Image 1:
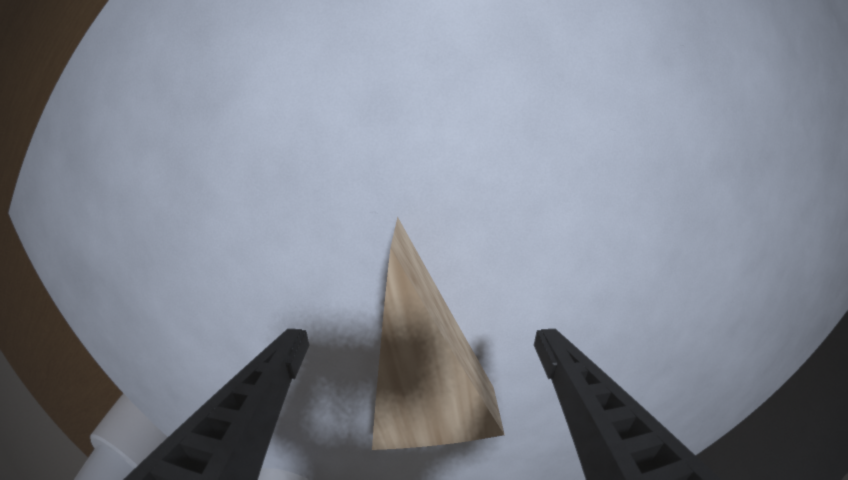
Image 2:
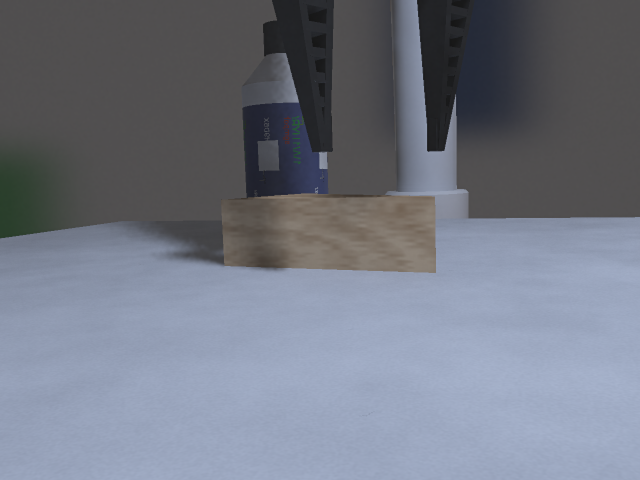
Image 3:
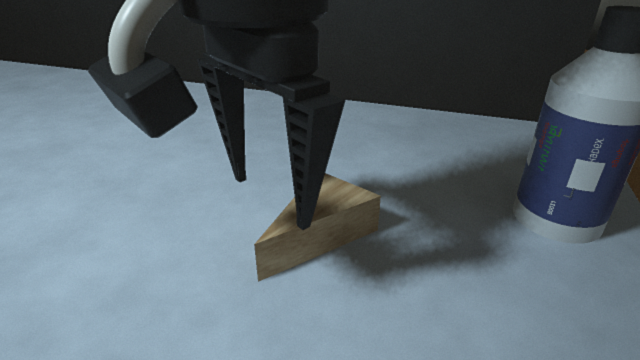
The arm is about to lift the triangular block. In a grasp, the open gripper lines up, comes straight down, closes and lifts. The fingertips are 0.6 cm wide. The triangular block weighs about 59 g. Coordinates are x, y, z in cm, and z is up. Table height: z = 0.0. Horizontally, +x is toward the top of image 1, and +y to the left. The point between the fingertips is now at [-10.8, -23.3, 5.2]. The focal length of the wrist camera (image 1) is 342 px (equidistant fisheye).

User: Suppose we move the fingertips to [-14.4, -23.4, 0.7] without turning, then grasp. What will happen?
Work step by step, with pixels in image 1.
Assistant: Open fingertips: [350, 340] and [495, 340]
Their height above the table: 0.7 cm
Way in: clear.
The fingers overlap it by 2.5 cm from their tips.
Width at the pads: 3.6 cm
Once gripped, the pads press on it about 15° from head-on.
Weight: about 59 g
Center of mass: [425, 372], 1.0 cm horizontally from the middle of where it's gripped
The pads can hold that.
Answer: It's held firmly, and lifts cleanly.
